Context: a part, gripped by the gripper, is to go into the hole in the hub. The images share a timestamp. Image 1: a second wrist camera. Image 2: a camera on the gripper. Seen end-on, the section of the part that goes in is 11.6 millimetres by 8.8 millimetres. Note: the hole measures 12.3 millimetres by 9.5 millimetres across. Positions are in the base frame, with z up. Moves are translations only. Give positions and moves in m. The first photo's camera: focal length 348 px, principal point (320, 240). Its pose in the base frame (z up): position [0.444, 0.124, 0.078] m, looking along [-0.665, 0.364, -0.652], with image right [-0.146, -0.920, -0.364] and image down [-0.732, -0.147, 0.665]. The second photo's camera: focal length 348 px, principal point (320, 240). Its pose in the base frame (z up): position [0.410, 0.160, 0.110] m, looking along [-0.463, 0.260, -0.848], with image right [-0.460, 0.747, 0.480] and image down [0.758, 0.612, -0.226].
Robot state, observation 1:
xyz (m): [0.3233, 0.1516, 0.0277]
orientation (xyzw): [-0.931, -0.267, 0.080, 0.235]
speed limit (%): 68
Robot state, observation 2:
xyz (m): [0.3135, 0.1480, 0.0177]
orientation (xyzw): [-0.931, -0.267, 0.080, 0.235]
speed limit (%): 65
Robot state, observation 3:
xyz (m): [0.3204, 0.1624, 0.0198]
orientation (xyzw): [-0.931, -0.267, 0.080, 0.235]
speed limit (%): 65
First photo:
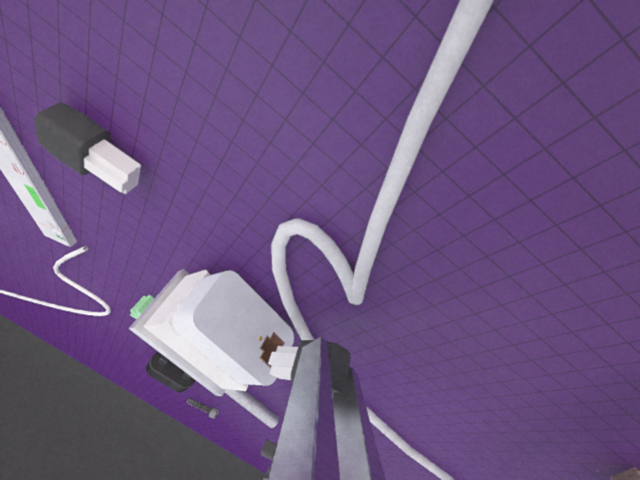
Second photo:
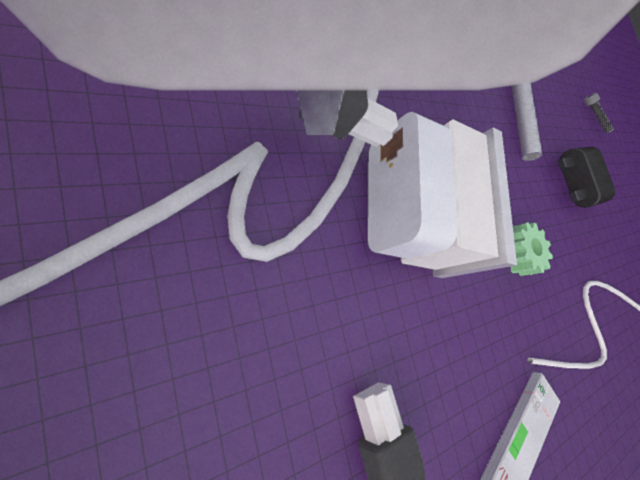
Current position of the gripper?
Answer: [0.3204, 0.1624, 0.0198]

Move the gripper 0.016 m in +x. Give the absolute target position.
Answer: [0.3364, 0.1624, 0.0198]
